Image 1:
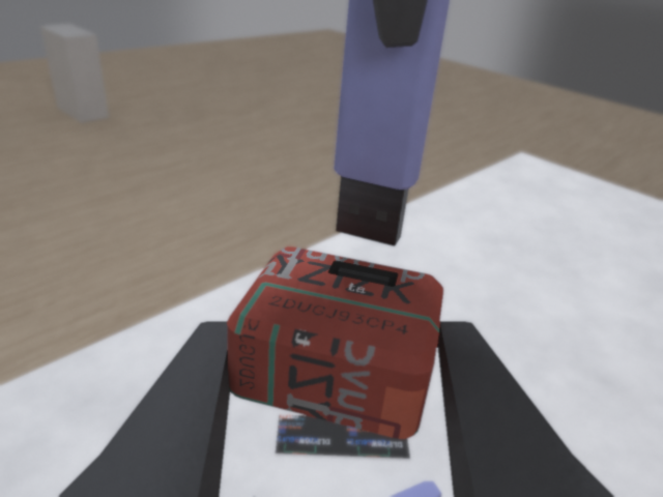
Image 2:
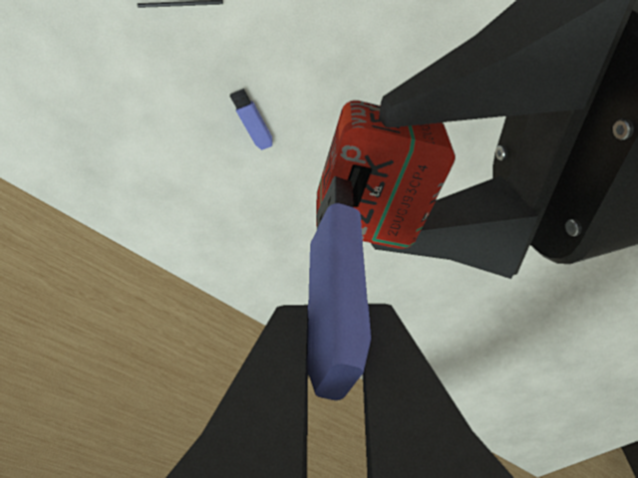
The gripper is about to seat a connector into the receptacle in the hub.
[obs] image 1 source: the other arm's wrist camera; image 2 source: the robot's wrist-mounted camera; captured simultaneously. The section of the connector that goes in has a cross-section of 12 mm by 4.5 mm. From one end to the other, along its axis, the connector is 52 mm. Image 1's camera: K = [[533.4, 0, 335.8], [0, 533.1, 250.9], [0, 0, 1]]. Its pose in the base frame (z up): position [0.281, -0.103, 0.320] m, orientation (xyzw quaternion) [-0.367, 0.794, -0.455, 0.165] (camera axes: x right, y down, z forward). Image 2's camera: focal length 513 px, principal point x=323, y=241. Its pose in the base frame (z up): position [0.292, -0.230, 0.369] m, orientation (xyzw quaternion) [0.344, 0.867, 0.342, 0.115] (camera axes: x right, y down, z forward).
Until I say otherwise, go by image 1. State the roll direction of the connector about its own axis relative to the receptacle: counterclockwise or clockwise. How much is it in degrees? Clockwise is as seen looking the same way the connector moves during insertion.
7° clockwise

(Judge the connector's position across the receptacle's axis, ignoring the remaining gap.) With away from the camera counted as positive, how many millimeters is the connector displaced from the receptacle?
5.5 mm

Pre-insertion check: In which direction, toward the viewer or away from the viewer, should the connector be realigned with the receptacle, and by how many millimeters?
Toward the viewer, 5.5 mm

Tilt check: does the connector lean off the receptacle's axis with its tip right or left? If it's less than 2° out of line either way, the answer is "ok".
ok

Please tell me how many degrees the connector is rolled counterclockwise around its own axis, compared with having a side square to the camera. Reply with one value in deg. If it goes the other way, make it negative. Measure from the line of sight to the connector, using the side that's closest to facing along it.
-15

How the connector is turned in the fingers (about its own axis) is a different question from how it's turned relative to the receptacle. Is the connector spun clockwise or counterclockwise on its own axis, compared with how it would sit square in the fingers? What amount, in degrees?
23° clockwise
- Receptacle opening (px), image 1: x=363, y=273
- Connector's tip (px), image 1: x=368, y=234
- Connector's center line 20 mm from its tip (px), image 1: x=381, y=132
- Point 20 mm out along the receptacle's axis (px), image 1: x=376, y=172
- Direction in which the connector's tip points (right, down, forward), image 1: [-0.09, 0.86, 0.50]
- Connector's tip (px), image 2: x=333, y=197
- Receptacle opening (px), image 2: x=355, y=186
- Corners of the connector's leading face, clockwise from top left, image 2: x=334, y=175, x=352, y=181, x=333, y=217, x=316, y=212
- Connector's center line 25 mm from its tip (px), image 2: x=335, y=269
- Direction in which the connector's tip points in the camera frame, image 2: [0.00, -0.66, 0.75]
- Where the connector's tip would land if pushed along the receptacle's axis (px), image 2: x=333, y=184
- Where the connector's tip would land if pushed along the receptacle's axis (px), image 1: x=364, y=258
